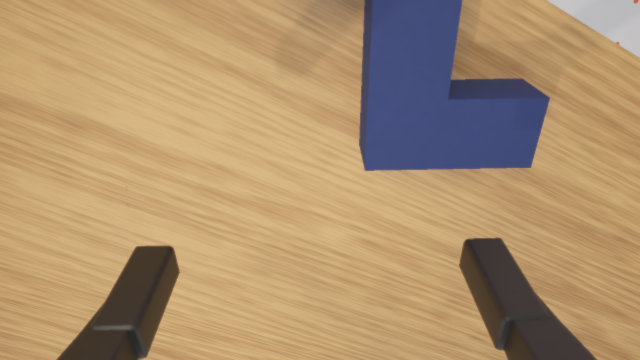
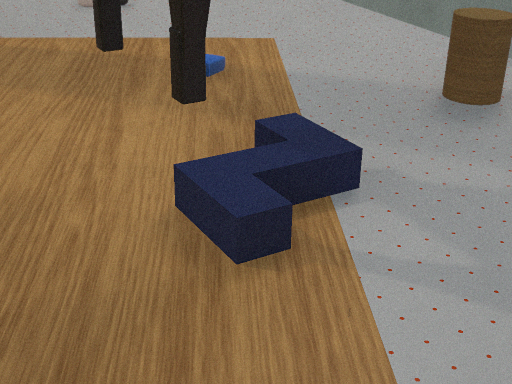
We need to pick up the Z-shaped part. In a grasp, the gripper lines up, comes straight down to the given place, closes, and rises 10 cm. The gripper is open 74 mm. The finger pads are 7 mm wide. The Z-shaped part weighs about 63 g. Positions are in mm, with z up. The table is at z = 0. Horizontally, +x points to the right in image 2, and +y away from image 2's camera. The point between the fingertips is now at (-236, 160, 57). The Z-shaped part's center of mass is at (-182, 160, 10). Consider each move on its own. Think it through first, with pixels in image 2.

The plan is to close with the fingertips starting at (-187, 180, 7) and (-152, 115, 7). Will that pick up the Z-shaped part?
Open fingertips: (259, 163) and (349, 231)
Their height above the table: 7 mm
Way in: clear.
The fingers overlap it by 13 mm from their tips.
Width at the pads: 24 mm
Once gripped, the pads press on it head-on.
Weight: about 63 g
Center of mass: (270, 176), 5 mm horizontally from the middle of where it's gripped
The pads can hold that.
Answer: Yes

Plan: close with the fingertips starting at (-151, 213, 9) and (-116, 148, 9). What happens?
Open fingertips: (329, 136) and (425, 192)
Their height above the table: 9 mm
Way in: clear.
Between the pads: nothing. They close 7 mm to the side of it.
Answer: The fingers miss it, and close on air.

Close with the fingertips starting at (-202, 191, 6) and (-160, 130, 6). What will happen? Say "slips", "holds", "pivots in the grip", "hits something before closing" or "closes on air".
Open fingertips: (229, 156) and (326, 216)
Their height above the table: 6 mm
Way in: clear.
The fingers overlap it by 14 mm from their tips.
Width at the pads: 24 mm
Once gripped, the pads press on it head-on.
Weight: about 63 g
Center of mass: (270, 176), 2 mm horizontally from the middle of where it's gripped
The pads can hold that.
Answer: holds

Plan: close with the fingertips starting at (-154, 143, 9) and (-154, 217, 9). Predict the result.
Open fingertips: (338, 196) and (323, 133)
Their height above the table: 9 mm
Way in: clear.
The fingers overlap it by 11 mm from their tips.
They meet a corner or a slope.
That's too steep for friction to hold.
Answer: It slips out as the fingers close.

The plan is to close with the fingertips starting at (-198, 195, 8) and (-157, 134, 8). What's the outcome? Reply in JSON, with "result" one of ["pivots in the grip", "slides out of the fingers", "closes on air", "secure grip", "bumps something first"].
Open fingertips: (236, 150) and (333, 208)
Their height above the table: 8 mm
Way in: clear.
The fingers overlap it by 12 mm from their tips.
Width at the pads: 24 mm
Once gripped, the pads press on it head-on.
Weight: about 63 g
Center of mass: (270, 176), 7 mm horizontally from the middle of where it's gripped
The pads can hold that.
Answer: {"result": "secure grip"}

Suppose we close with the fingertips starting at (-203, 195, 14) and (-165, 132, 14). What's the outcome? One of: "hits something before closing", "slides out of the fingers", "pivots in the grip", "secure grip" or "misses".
Open fingertips: (228, 137) and (315, 196)
Their height above the table: 14 mm
Way in: clear.
The fingers overlap it by 6 mm from their tips.
Width at the pads: 24 mm
Once gripped, the pads press on it head-on.
Weight: about 63 g
Center of mass: (270, 176), 1 mm horizontally from the middle of where it's gripped
The pads can hold that.
Answer: secure grip

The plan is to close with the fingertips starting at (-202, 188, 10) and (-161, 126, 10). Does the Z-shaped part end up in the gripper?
Open fingertips: (229, 151) and (325, 212)
Their height above the table: 10 mm
Way in: clear.
The fingers overlap it by 10 mm from their tips.
Width at the pads: 24 mm
Once gripped, the pads press on it head-on.
Weight: about 63 g
Center of mass: (270, 176), 1 mm horizontally from the middle of where it's gripped
The pads can hold that.
Answer: Yes

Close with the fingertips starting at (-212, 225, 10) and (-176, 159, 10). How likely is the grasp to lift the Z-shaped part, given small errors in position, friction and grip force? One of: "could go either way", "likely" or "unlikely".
Open fingertips: (213, 125) and (283, 177)
Their height above the table: 10 mm
Way in: a finger hits the Z-shaped part at (295, 157).
Answer: unlikely
